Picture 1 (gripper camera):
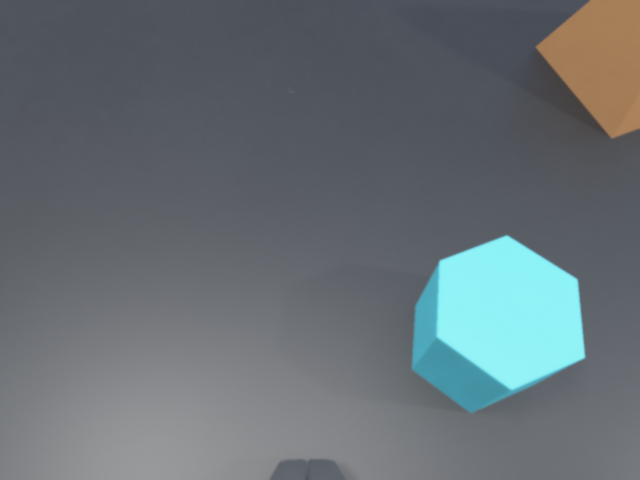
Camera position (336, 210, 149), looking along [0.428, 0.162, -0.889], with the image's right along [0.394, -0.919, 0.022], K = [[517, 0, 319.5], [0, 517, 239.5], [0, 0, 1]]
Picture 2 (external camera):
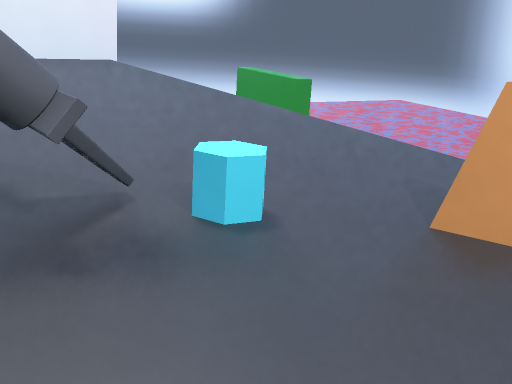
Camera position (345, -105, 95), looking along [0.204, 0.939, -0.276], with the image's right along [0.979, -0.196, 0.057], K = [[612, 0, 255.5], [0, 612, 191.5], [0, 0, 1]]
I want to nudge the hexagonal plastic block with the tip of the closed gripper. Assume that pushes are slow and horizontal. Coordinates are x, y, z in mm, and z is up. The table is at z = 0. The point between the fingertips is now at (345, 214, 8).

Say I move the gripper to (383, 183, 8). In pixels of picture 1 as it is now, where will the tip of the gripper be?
(467, 373)

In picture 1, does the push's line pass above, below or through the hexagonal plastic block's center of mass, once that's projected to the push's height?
Below it

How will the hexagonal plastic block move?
It slides, and turns counterclockwise by about 20° (seen from above).
